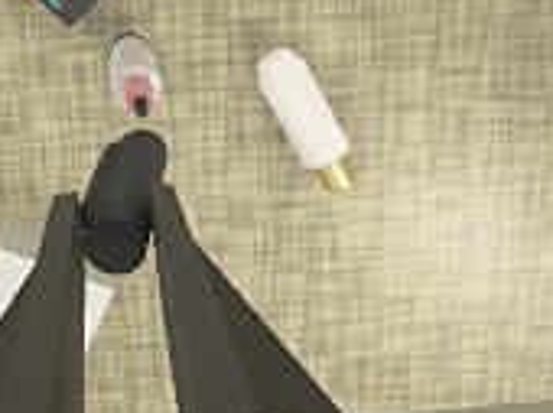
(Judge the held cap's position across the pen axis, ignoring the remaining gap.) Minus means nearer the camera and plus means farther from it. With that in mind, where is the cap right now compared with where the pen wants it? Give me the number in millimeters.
+1.3 mm
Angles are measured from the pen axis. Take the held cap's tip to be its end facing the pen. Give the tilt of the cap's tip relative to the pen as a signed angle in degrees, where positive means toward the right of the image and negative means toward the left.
+12°
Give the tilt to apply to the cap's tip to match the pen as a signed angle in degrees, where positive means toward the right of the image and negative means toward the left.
-12°
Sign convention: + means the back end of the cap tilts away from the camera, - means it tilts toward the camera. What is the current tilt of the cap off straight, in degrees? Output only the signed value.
+5
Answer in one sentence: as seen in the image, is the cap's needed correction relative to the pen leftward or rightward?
Its needed correction is rightward.
